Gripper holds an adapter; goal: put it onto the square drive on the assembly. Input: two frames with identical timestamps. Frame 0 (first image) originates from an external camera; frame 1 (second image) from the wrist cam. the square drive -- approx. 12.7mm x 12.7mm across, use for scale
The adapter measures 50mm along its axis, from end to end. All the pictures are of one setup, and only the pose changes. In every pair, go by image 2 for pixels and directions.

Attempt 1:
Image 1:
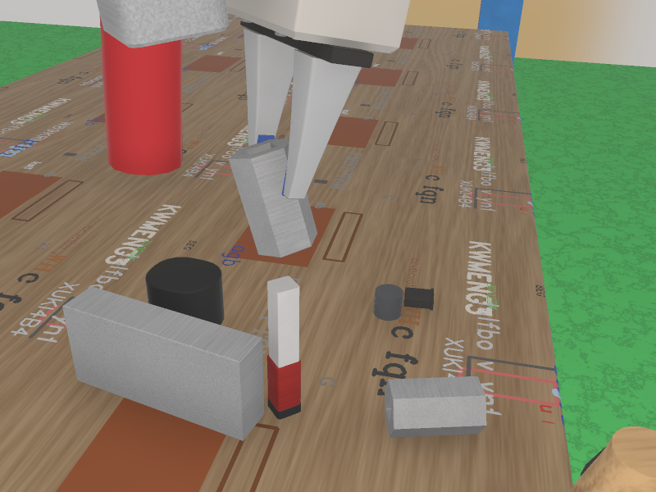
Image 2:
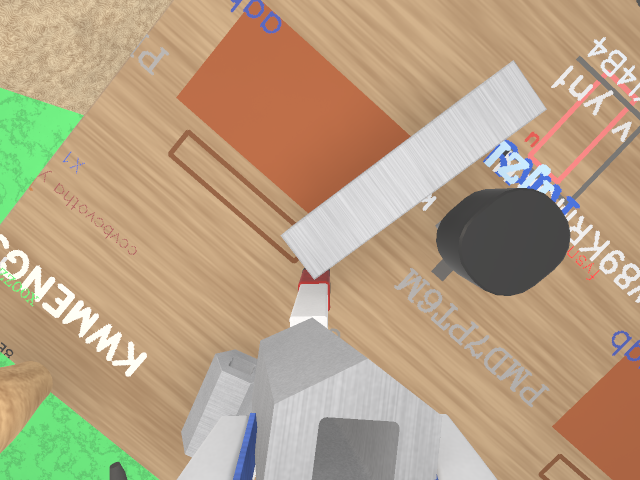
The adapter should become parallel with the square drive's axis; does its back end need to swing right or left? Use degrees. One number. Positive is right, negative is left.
-11

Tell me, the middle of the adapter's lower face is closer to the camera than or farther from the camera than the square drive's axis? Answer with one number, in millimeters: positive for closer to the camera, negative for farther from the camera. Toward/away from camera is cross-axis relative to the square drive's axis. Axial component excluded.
-2.9

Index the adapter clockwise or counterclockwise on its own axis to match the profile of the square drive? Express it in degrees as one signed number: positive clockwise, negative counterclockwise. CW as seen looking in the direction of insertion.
-10
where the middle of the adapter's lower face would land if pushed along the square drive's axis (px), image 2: (308, 342)

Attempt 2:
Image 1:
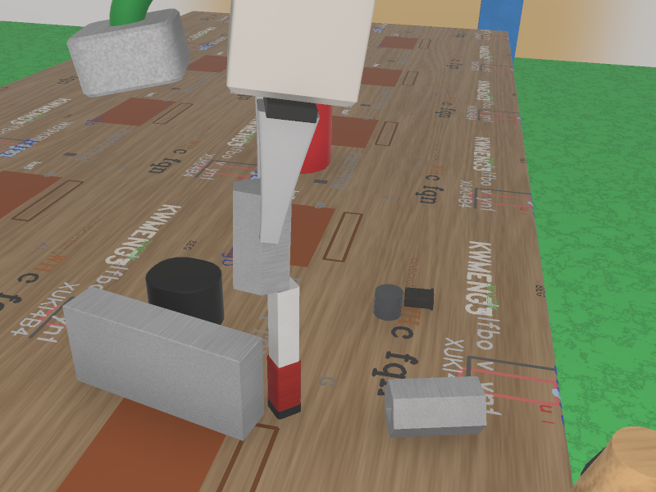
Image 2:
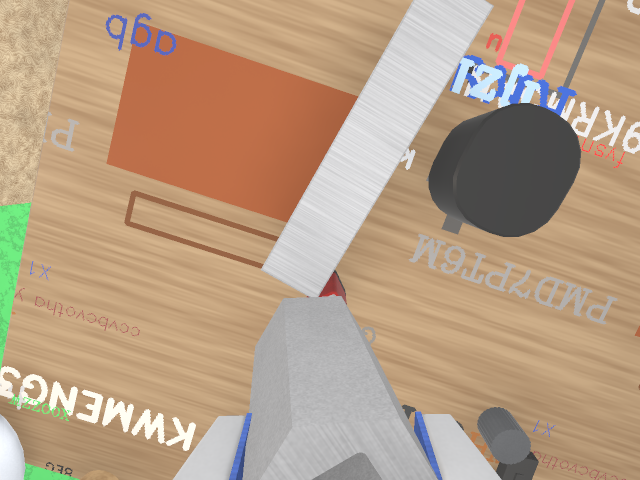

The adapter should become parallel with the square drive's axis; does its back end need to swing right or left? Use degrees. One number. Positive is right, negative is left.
-8

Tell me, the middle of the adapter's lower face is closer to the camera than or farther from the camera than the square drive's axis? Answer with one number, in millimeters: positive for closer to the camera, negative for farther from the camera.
11.1

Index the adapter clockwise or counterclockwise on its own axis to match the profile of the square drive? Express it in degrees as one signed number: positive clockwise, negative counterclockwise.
5
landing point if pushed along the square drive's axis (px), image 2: (312, 337)

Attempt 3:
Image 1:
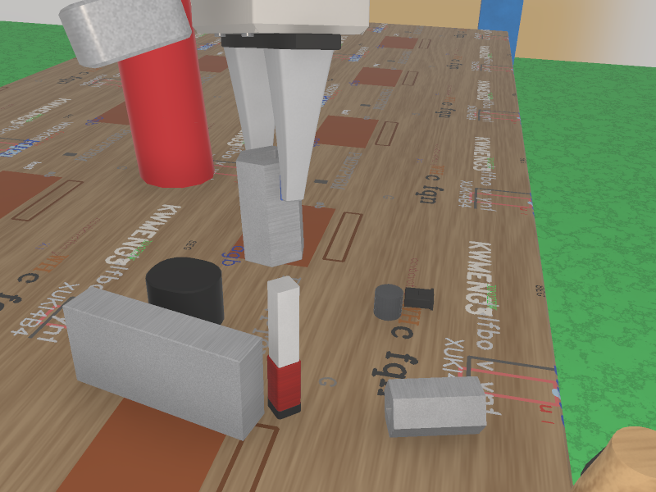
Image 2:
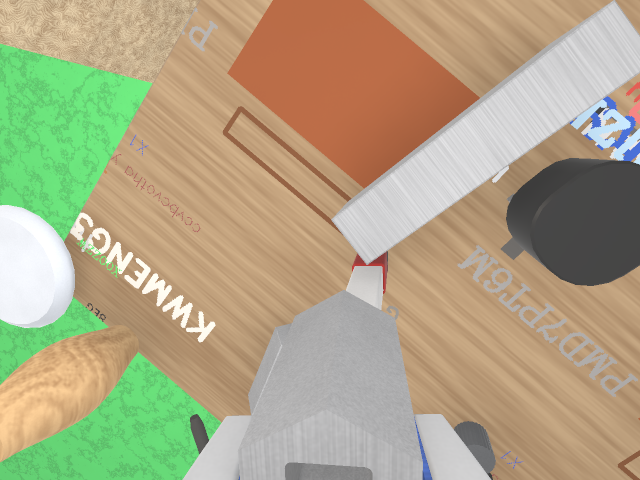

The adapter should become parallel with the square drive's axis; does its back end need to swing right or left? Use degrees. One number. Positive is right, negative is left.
-5

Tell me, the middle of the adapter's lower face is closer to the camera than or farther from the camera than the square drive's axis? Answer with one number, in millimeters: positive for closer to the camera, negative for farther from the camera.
4.5

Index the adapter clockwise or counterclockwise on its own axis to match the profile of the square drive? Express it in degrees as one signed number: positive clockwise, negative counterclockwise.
-2
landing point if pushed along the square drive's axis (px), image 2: (353, 312)

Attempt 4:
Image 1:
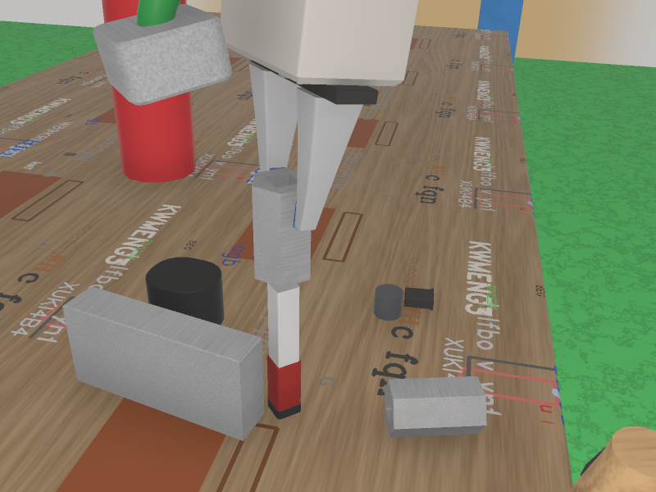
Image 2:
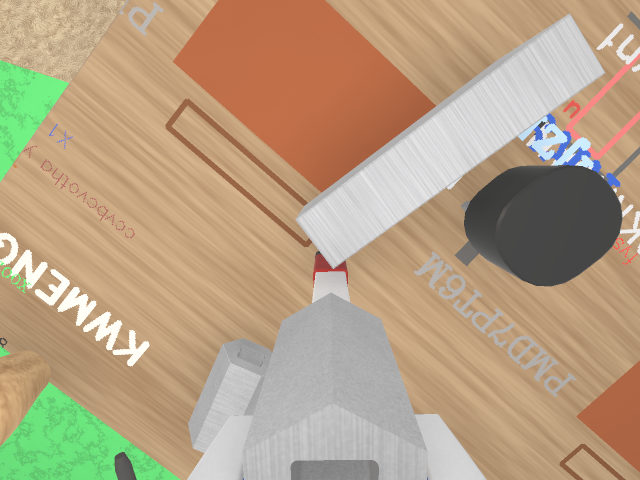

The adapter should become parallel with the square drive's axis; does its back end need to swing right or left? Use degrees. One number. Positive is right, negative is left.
0

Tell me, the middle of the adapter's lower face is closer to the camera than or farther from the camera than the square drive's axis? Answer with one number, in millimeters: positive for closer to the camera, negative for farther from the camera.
0.0

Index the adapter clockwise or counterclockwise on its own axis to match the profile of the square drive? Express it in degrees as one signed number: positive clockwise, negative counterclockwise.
0
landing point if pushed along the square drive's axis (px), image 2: (331, 334)
